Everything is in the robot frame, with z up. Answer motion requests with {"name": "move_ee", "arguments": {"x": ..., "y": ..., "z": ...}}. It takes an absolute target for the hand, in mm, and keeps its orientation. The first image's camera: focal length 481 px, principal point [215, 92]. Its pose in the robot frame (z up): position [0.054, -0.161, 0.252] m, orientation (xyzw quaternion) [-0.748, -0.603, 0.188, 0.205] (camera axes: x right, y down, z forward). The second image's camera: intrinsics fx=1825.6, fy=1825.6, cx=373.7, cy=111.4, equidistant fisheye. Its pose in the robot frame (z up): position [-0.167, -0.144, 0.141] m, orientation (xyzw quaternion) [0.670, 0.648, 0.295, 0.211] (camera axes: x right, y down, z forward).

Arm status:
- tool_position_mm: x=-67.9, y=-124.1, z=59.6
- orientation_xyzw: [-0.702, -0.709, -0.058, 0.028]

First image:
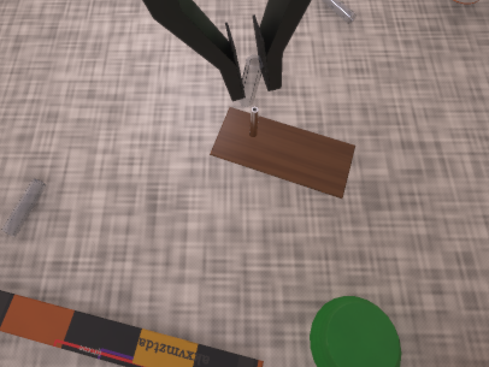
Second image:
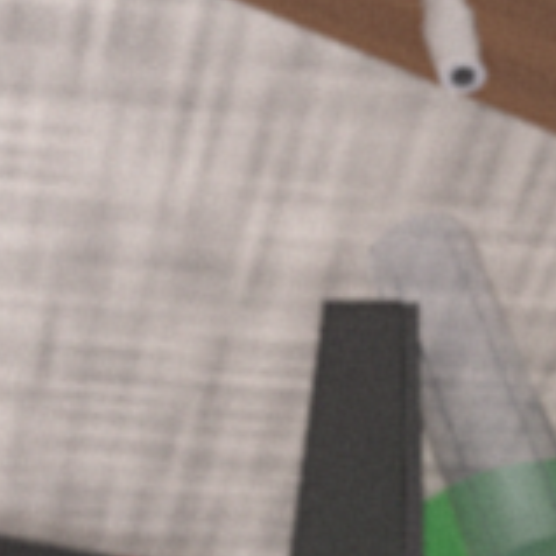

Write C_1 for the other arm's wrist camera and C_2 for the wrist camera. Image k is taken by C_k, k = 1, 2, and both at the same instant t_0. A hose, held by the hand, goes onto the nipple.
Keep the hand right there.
{"name": "move_ee", "arguments": {"x": -67.9, "y": -124.1, "z": 59.6}}
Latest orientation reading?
[-0.702, -0.709, -0.058, 0.028]
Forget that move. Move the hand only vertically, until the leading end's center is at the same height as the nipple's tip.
{"name": "move_ee", "arguments": {"x": -67.9, "y": -124.1, "z": 43.1}}
